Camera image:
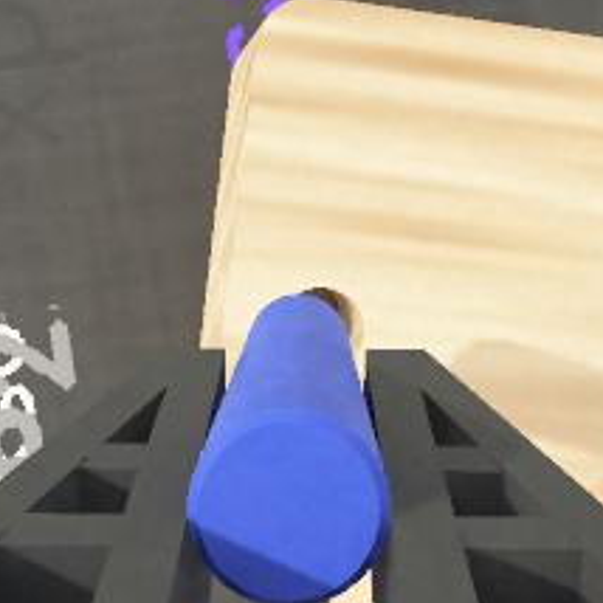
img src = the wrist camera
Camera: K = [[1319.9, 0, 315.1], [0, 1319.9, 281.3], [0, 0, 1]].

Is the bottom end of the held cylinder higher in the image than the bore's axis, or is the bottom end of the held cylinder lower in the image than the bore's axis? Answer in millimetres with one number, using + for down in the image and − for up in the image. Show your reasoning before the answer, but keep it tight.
Leading end at (298, 343), bore at (320, 331)
Gap along the axis ≈ 19.3 mm
Pushed straight in, it lands at (277, 326)
Its miss has a component of 6.3 px up in the image
Scale that way ≈ 8.54 px/mm
Offset = 6.3 / 8.54 = 0.7 mm
Answer: -0.7
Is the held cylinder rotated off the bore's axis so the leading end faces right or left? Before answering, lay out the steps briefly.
Leading end at (298, 343)
50 mm back along its center line: (293, 437)
If it were straight, that would be at (397, 423)
The difference has a component of 103.3 px left
At about 15.35 px/mm, that's 103.3 / 15.35 = 6.7 mm
Its rear end leans asin(6.7 / 50) = 8° that way, so its leading end points right
Answer: right
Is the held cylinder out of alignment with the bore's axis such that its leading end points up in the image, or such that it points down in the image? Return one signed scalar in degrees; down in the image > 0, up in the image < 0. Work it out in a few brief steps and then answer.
Leading end at (298, 343)
50 mm back along its center line: (293, 437)
If it were straight, that would be at (397, 423)
The difference has a component of 12.4 px down in the image
At about 15.42 px/mm, that's 12.4 / 15.42 = 0.8 mm
Its rear end leans asin(0.8 / 50) = 1° that way, so its leading end points up in the image
Answer: -1
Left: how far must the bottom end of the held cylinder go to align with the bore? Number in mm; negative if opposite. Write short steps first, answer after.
Leading end at (298, 343), bore at (320, 331)
Gap along the axis ≈ 19.3 mm
Pushed straight in, it lands at (277, 326)
Its miss has a component of 42.7 px left
Scale that way ≈ 8.51 px/mm
Offset = 42.7 / 8.51 = 5.0 mm
Answer: -5.0
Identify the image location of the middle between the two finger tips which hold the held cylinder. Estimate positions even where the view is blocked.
(294, 404)
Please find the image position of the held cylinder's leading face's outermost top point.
(298, 299)
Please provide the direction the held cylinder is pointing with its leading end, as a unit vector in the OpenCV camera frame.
[-0.01, -0.07, 1.00]
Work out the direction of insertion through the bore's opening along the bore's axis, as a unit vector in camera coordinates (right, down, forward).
[-0.14, -0.06, 0.99]
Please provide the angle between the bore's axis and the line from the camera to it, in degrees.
10°
